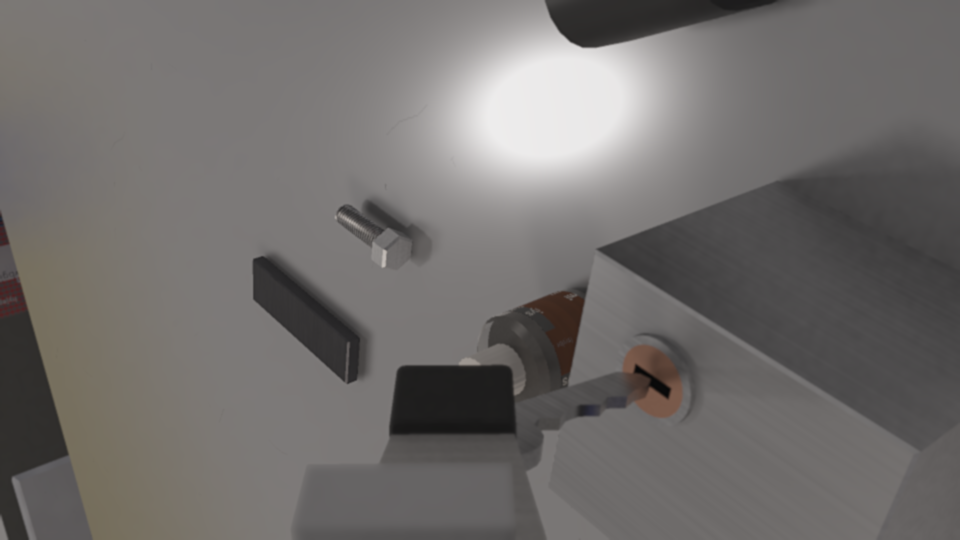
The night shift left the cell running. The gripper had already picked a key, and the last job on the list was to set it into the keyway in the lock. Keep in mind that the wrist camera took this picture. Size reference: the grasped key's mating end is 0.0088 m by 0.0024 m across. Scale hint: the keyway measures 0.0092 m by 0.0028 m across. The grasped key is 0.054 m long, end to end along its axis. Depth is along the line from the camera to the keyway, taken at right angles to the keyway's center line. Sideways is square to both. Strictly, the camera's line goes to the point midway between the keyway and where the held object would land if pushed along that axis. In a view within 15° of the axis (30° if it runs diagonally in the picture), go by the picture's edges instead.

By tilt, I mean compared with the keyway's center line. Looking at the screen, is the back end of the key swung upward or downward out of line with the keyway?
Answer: upward

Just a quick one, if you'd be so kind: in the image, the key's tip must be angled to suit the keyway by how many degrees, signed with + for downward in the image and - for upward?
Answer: -6°

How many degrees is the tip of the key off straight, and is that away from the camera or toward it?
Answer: 5°, away from the camera

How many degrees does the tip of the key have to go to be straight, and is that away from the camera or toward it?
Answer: 5°, toward the camera

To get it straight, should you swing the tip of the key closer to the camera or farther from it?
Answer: closer

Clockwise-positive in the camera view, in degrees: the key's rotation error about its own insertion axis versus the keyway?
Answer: -10°

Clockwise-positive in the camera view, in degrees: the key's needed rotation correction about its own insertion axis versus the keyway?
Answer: 10°
